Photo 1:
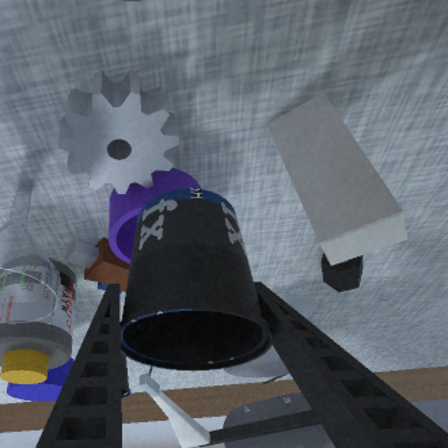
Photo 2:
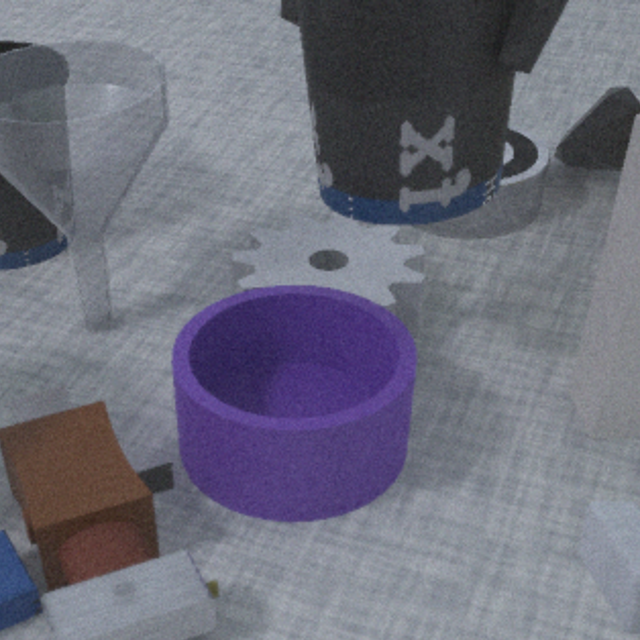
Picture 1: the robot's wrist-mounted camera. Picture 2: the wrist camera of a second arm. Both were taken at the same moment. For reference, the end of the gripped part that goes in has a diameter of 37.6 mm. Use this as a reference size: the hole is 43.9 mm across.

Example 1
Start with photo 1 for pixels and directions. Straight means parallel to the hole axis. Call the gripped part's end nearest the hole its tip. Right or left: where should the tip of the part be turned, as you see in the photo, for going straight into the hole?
left
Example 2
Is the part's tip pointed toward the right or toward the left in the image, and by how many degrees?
Toward the right, 5°
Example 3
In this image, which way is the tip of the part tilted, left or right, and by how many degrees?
Right, 5 degrees
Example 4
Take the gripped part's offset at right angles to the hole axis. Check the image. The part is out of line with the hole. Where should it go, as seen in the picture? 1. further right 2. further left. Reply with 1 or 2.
2
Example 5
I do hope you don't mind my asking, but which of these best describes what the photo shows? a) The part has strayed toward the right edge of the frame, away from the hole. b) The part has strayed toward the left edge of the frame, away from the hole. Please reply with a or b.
a
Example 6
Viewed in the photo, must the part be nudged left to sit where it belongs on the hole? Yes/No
Yes
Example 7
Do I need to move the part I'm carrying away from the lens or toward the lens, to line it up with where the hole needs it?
I need to move it away from the lens.
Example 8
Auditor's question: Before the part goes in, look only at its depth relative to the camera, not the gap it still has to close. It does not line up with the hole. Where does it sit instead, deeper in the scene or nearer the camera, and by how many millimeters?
Nearer the camera, 35.2 mm
